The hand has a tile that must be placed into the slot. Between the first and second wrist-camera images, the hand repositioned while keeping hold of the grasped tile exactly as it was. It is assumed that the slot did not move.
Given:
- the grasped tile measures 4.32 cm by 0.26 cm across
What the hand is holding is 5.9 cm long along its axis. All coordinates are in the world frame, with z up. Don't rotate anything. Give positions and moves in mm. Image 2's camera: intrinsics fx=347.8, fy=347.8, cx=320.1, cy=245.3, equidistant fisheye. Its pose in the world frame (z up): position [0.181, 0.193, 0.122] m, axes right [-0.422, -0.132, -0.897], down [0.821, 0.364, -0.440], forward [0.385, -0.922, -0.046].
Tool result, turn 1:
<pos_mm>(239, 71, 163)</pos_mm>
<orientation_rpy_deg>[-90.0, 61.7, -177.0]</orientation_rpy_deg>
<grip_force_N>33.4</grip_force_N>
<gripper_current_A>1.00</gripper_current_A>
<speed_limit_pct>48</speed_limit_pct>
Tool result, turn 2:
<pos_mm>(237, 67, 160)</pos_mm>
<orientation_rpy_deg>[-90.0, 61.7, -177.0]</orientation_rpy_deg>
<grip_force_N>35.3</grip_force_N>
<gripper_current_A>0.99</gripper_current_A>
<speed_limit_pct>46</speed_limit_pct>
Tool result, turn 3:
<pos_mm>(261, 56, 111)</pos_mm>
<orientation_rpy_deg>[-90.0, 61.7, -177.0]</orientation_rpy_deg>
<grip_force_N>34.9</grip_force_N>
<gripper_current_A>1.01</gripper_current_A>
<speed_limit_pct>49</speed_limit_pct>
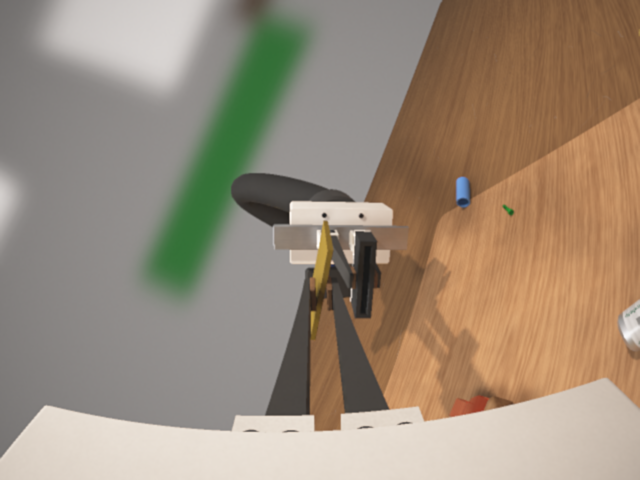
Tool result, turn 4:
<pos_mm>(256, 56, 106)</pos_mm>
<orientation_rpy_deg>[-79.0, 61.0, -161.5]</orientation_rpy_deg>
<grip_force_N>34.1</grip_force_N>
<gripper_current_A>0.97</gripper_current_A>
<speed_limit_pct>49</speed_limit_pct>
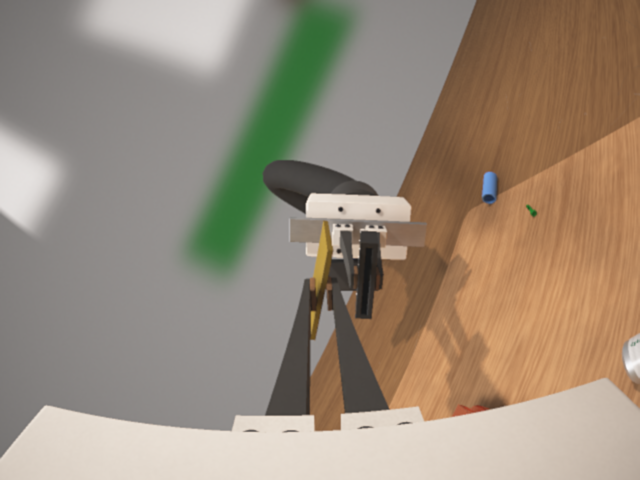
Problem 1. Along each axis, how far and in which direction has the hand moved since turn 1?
(17, -15, -57)

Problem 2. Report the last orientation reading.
[-79.0, 61.0, -161.5]

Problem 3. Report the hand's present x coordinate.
256 mm
